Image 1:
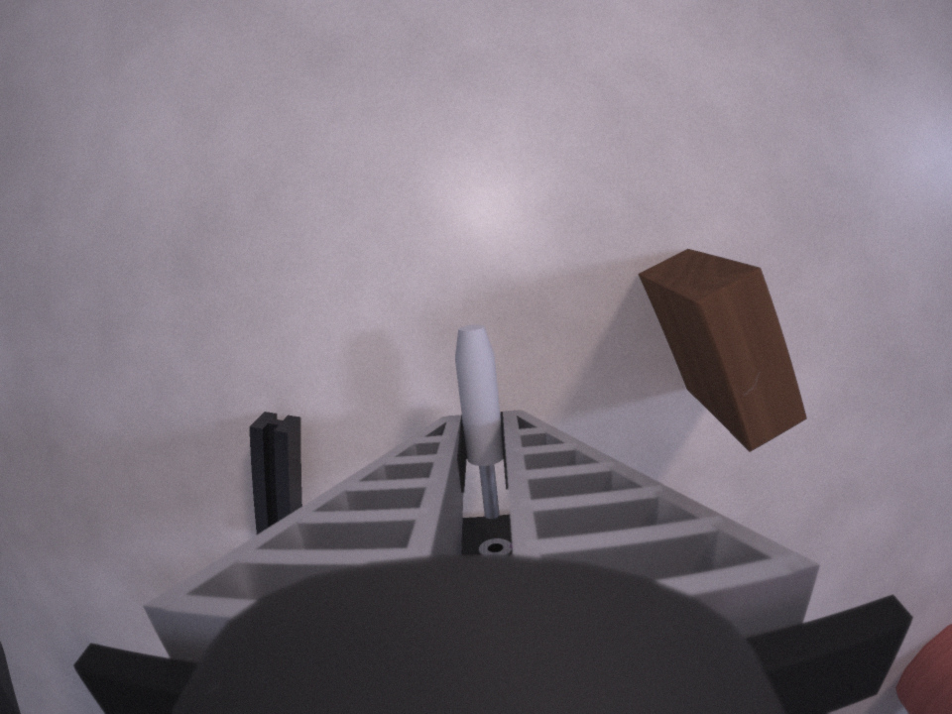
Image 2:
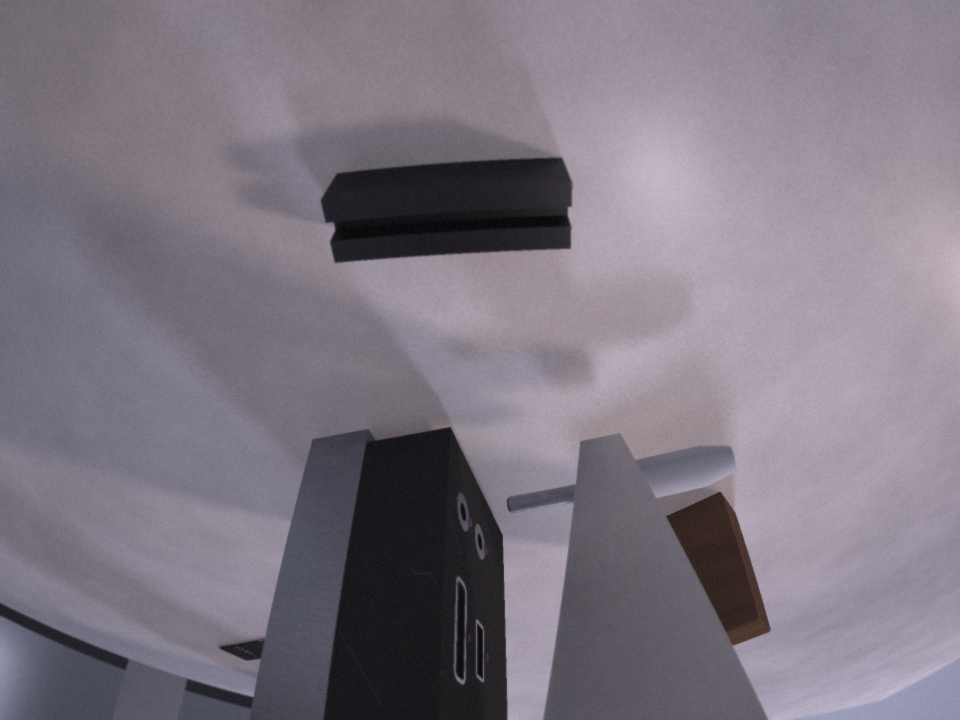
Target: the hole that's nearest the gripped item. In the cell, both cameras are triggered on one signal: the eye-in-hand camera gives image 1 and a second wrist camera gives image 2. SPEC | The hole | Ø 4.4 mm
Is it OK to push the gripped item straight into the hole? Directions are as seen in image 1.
Yes. It's lined up and straight, so guide it straight in.
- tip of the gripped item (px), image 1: (492, 516)
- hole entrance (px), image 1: (495, 548)
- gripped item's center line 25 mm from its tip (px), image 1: (482, 432)
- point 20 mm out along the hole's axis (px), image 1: (489, 486)
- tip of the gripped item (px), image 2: (508, 505)
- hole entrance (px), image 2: (463, 511)
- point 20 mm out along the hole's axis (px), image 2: (548, 497)
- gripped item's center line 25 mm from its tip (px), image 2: (616, 485)
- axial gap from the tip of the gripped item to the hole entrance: 11 mm
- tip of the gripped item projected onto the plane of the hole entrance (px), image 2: (463, 512)
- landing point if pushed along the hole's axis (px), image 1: (495, 548)
